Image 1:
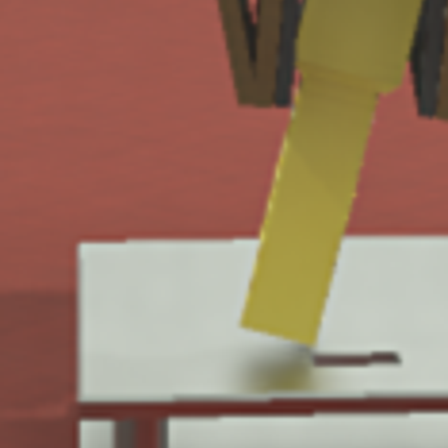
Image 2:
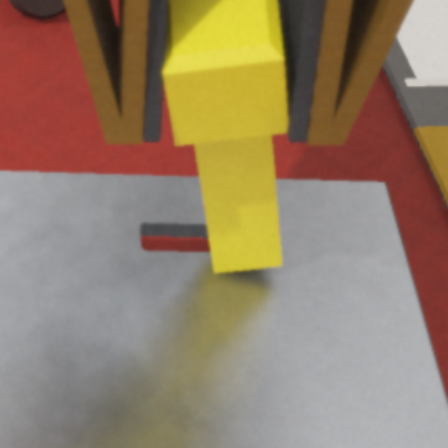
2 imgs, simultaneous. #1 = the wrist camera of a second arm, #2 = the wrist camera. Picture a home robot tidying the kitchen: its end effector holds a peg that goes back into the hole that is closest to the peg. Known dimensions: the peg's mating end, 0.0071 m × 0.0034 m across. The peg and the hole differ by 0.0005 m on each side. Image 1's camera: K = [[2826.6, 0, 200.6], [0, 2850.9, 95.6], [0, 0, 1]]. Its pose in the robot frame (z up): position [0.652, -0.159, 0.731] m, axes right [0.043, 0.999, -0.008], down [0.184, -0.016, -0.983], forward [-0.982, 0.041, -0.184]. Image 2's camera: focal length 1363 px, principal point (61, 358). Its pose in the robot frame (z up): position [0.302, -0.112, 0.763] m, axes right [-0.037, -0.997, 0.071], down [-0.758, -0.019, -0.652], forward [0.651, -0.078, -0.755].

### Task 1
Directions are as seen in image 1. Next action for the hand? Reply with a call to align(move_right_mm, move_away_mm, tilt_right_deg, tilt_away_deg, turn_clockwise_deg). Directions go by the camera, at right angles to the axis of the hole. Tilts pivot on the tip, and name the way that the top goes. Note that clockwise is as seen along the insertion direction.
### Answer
align(7.2, -3.3, -14, -10, -3)
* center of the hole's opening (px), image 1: (356, 359)
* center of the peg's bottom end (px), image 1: (277, 335)
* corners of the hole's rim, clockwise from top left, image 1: (309, 353), (398, 351), (403, 365), (313, 367)
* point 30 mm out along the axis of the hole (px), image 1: (357, 28)
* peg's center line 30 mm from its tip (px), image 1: (357, 13)
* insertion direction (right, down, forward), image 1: [0.01, 0.98, 0.18]
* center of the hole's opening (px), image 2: (177, 237)
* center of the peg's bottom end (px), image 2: (247, 256)
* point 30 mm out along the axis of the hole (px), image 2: (222, 0)
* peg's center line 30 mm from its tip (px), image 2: (223, 55)
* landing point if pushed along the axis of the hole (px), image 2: (245, 264)
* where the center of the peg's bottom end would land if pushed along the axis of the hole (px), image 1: (277, 349)

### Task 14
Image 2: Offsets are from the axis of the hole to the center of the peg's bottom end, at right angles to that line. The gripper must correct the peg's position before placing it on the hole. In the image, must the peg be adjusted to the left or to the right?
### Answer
To the left

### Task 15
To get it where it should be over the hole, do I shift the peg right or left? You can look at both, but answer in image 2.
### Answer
left
